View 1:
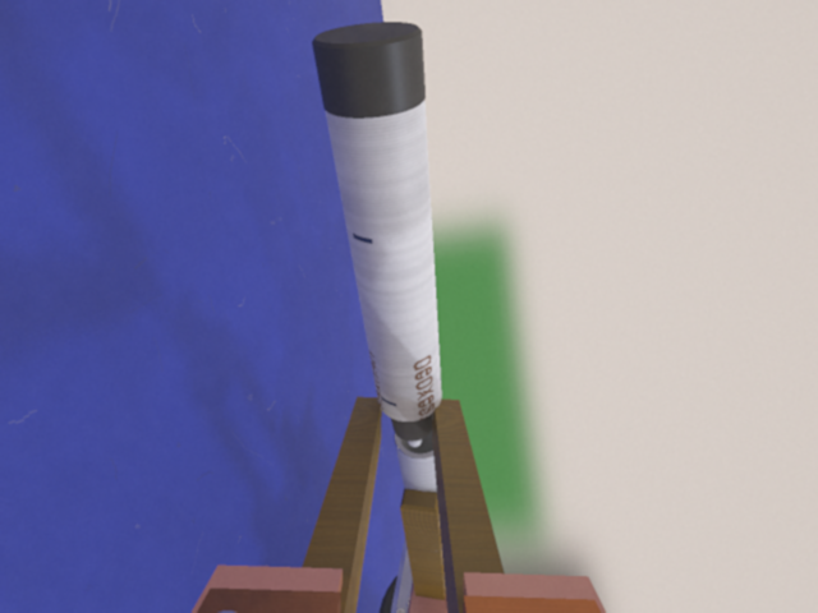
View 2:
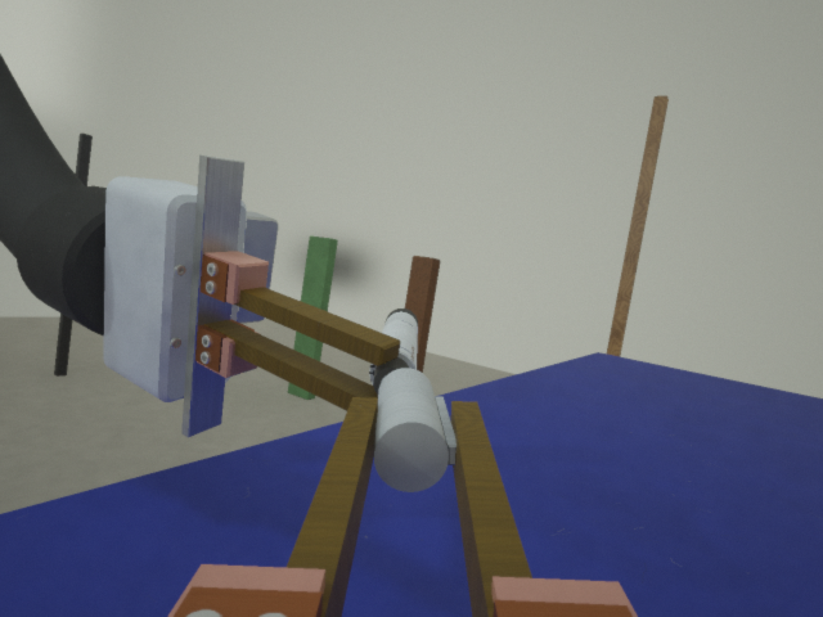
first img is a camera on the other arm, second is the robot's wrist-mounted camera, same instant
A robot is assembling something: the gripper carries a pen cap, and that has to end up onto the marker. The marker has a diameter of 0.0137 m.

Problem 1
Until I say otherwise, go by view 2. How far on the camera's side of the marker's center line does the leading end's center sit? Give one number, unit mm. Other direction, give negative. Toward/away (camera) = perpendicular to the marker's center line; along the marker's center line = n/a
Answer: +1.5
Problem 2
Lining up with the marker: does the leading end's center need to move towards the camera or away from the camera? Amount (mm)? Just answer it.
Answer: 1.5 mm away
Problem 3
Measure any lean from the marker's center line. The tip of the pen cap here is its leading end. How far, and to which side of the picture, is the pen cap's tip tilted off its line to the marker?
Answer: 3.5° to the left
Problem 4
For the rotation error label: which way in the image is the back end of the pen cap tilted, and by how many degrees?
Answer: Right, 3.5°
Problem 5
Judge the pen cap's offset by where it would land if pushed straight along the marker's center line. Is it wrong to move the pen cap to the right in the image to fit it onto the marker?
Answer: Yes
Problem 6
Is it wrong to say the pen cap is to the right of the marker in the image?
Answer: No
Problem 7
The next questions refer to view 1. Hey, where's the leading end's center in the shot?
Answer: (421, 433)
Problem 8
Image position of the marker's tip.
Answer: (414, 441)
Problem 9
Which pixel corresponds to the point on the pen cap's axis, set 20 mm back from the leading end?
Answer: (425, 465)
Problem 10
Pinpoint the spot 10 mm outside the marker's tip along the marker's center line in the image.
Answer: (417, 459)
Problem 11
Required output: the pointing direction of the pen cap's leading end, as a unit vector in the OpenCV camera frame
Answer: [-0.09, -0.74, -0.67]
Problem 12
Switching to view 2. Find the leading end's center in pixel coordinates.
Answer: (405, 394)
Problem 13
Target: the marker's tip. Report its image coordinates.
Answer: (388, 392)
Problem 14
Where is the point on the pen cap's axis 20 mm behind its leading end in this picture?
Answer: (407, 417)
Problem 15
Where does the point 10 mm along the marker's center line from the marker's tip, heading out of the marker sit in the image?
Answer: (386, 402)
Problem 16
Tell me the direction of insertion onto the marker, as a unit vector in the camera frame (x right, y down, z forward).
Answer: [0.02, -0.17, 0.98]
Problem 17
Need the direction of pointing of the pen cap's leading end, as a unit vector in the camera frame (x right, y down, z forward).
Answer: [-0.04, -0.17, 0.98]
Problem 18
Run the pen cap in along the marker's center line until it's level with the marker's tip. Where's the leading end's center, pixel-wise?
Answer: (406, 390)
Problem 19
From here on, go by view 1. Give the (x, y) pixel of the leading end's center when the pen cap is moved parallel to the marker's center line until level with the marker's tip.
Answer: (420, 426)
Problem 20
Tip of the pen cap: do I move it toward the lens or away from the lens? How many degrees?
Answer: Away from the lens, 3.3°
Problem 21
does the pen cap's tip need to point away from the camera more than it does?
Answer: yes
